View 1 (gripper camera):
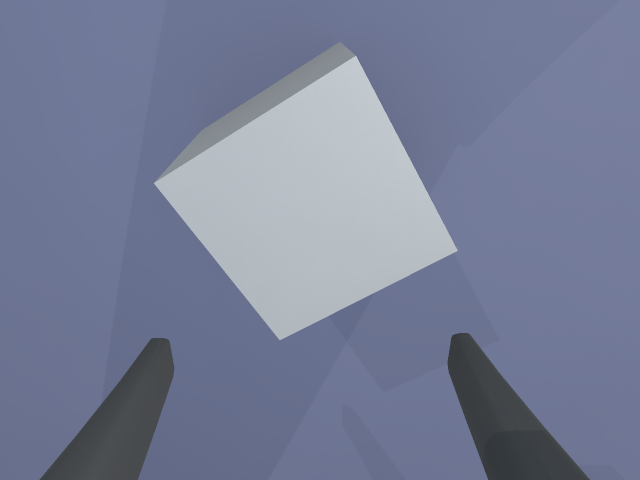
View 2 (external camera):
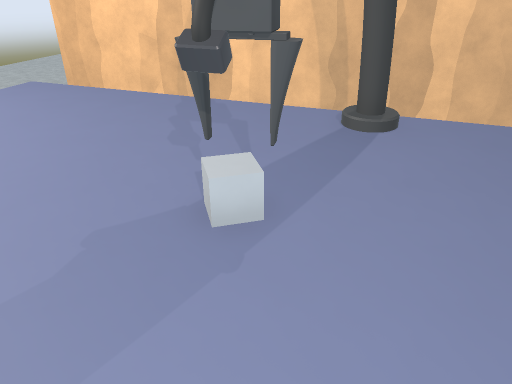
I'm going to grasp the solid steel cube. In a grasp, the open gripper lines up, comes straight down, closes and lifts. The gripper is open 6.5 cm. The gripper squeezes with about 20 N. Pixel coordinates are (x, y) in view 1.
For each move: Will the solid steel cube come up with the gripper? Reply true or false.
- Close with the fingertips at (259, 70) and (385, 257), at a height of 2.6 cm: true
